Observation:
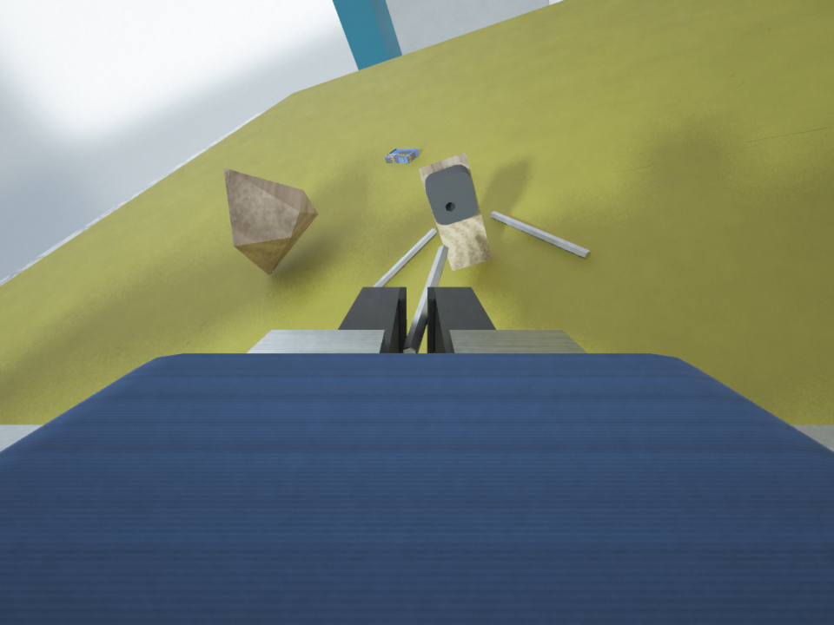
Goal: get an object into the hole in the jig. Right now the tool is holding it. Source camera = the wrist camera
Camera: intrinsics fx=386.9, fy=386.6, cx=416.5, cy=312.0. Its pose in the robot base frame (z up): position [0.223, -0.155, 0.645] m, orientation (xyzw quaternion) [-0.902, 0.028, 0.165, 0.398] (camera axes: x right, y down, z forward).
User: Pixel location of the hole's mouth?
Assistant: [450, 206]
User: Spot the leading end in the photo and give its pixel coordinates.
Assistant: [443, 249]
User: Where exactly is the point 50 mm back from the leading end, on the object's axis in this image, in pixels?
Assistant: [424, 308]
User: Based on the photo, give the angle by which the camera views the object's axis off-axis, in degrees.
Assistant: 24 deg
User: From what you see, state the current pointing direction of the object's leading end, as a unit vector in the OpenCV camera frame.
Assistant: [0.19, -0.53, 0.83]
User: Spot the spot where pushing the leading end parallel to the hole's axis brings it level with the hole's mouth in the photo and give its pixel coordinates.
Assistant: [439, 222]
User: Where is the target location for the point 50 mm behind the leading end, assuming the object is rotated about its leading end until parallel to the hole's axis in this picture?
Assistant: [456, 327]
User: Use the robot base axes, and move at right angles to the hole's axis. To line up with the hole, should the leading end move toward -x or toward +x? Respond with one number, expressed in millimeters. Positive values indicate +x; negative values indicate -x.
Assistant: 7.1
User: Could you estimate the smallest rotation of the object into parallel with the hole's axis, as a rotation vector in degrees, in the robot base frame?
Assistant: [12, 1, 9]
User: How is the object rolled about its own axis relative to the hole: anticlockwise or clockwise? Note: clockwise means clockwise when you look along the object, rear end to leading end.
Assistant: clockwise
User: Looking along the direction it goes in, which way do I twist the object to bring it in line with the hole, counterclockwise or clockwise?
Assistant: Twist it 19° counterclockwise.
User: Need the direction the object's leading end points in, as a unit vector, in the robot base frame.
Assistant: [0.04, 0.98, -0.21]
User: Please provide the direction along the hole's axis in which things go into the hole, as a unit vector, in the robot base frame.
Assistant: [-0.12, 0.99, 0.00]
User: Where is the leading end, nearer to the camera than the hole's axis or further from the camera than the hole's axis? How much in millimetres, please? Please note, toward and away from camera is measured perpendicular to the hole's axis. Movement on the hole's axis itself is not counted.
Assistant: further, 6.9 mm
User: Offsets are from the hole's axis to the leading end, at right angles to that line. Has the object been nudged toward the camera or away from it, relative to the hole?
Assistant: Away from it
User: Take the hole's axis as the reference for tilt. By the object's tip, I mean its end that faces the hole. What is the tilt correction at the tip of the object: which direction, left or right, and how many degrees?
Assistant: Left, 10°
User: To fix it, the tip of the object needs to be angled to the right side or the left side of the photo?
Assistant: It needs to be angled to the left side.
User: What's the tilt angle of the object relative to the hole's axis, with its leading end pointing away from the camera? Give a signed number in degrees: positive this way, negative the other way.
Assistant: 11
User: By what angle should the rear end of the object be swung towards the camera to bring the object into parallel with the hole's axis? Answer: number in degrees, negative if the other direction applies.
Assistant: -11
